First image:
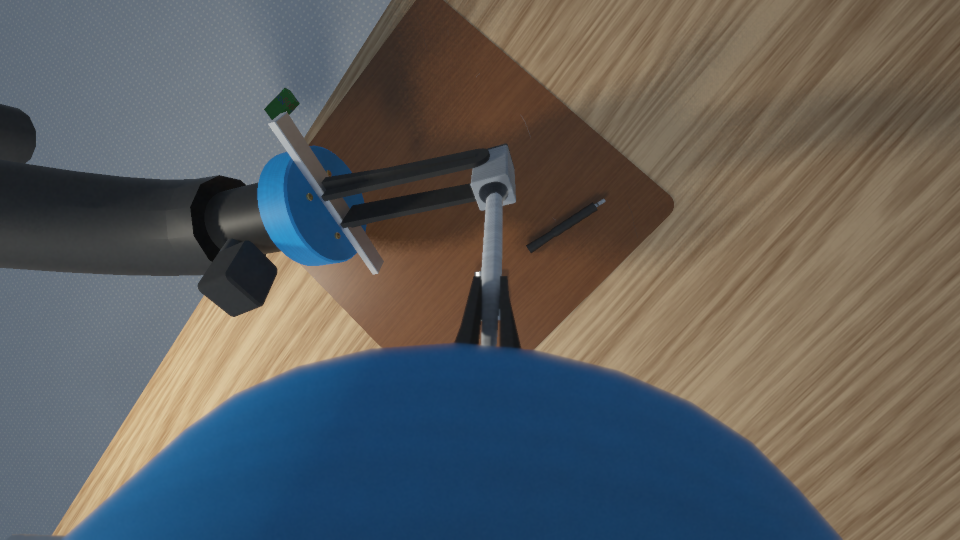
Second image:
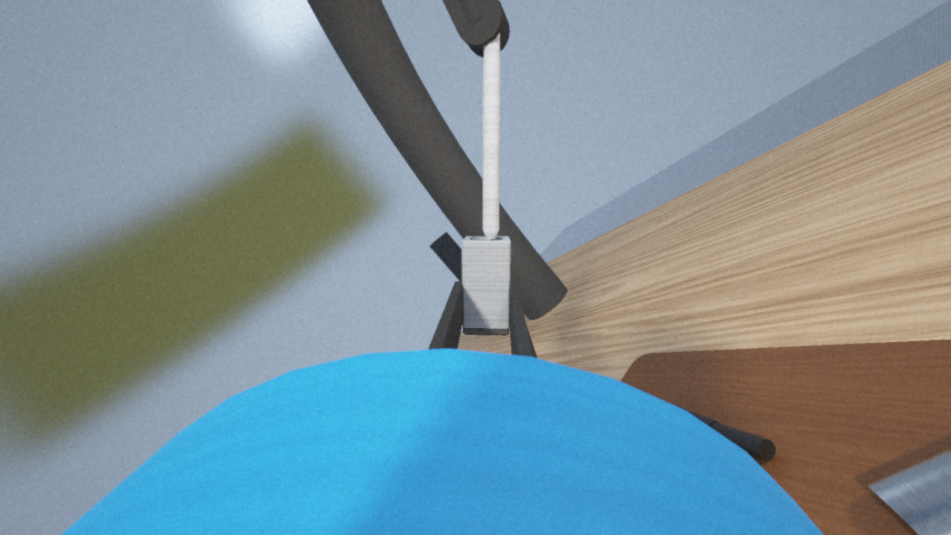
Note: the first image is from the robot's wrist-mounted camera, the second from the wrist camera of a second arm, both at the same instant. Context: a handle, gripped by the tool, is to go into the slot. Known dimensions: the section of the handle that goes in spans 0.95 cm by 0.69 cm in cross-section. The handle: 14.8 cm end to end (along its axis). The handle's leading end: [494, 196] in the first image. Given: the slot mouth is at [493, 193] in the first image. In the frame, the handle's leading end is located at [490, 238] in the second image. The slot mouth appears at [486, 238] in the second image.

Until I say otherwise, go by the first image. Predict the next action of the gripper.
It's lined up and straight, so push it straight in.

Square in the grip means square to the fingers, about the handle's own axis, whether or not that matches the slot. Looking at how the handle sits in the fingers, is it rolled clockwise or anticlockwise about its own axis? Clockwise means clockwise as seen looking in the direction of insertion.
anticlockwise
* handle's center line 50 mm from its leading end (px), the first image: [492, 252]
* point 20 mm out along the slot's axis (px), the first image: [493, 213]
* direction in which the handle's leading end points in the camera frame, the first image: [0.05, -0.69, 0.73]
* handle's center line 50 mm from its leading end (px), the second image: [491, 113]
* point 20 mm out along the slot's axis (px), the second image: [486, 190]
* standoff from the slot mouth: 0.2 mm
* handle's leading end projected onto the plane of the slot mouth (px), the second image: [490, 238]
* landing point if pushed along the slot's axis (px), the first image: [494, 195]

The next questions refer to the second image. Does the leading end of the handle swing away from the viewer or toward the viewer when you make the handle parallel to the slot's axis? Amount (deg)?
0°
